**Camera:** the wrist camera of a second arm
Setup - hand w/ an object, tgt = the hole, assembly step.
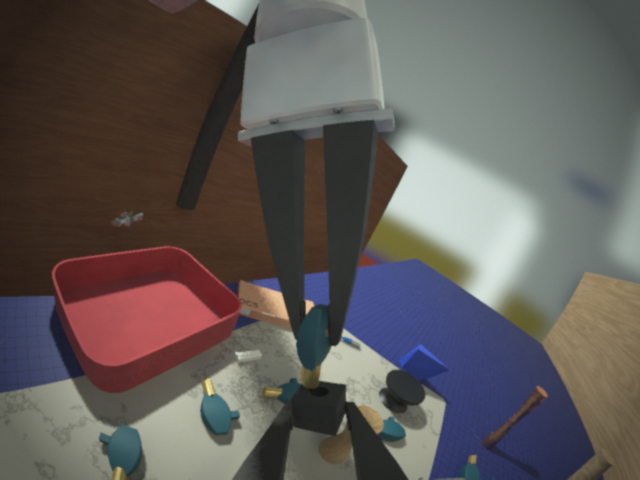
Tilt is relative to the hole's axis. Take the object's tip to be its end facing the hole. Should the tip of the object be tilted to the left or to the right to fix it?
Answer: The tip should be tilted to the right.
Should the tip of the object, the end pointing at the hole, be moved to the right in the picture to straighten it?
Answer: Yes
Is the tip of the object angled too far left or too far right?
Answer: Too far left
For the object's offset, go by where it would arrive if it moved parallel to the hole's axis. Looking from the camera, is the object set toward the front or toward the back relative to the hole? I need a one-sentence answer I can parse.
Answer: It is set toward the back.
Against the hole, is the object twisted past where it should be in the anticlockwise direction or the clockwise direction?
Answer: clockwise
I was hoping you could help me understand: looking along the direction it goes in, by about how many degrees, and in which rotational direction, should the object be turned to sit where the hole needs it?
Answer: 9° counterclockwise
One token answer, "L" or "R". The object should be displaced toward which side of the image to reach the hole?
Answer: R
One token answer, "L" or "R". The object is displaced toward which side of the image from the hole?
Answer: L
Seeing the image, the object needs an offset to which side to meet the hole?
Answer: The right
